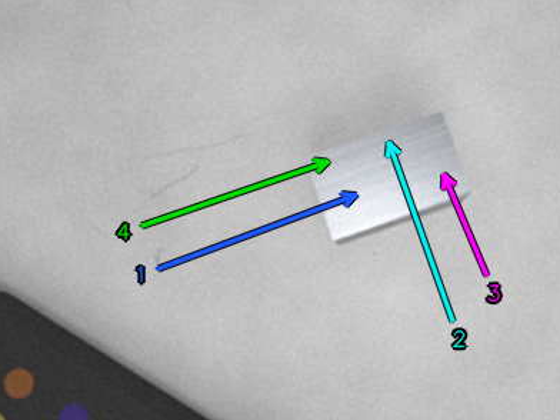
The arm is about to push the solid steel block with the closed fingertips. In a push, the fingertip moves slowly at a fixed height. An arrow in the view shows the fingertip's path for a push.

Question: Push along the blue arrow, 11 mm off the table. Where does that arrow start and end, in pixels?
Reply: From (158, 268) to (355, 195)

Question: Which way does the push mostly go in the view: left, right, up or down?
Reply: right

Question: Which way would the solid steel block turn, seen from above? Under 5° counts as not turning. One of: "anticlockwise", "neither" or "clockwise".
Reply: neither
